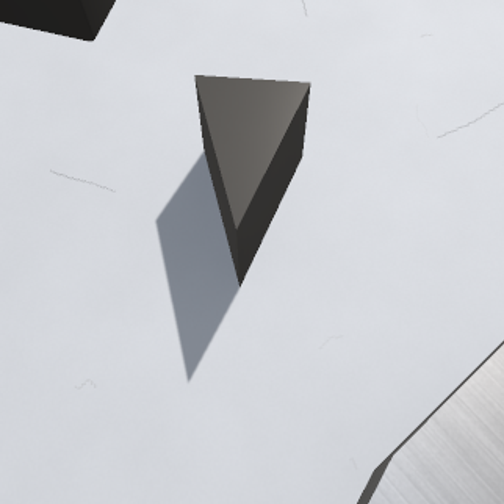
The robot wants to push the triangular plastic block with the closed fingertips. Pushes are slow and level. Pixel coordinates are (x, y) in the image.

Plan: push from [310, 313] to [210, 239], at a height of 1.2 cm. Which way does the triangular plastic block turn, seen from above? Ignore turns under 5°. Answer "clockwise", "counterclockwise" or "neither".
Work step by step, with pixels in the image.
In the image, it goes mostly left.
The center of mass is at [248, 162]. Projected to the push's height, it's at [248, 175].
The push's line passes below the center of mass.
Pushing left, below the center of mass, turns it clockwise.
Answer: clockwise
